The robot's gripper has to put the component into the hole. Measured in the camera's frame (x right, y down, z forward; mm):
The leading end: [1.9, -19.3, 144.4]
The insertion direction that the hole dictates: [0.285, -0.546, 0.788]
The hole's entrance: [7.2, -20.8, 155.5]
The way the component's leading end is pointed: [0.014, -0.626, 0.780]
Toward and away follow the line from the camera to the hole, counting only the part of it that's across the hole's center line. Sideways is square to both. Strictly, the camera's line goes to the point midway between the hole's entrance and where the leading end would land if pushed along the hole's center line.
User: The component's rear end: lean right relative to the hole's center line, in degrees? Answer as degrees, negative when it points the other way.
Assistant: 15.9

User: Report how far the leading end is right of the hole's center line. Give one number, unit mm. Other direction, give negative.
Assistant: -4.3

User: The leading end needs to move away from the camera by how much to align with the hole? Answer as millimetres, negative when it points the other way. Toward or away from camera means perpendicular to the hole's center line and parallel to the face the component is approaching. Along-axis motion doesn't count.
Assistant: 3.5
